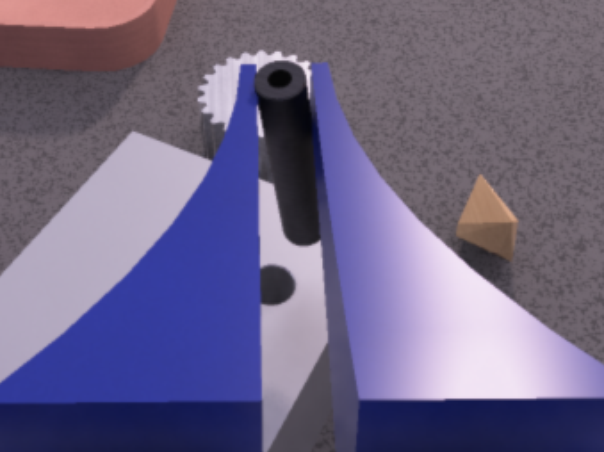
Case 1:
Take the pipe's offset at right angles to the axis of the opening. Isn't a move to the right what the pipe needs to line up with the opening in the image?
No

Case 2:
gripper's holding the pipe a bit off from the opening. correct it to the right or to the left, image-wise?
to the left

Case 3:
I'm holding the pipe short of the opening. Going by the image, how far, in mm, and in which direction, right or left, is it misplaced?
8 mm, right

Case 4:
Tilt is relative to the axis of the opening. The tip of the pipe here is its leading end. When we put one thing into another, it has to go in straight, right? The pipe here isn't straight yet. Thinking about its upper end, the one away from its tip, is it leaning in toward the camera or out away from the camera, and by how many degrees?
In toward the camera, 8.0 degrees.

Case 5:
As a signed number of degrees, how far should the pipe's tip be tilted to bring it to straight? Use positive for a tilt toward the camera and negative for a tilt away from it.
+8.0°

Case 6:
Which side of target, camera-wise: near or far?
Far.

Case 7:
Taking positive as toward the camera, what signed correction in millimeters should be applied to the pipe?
+3 mm

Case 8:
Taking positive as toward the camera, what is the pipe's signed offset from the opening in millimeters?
-3 mm

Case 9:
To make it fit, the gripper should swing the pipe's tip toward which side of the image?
Left
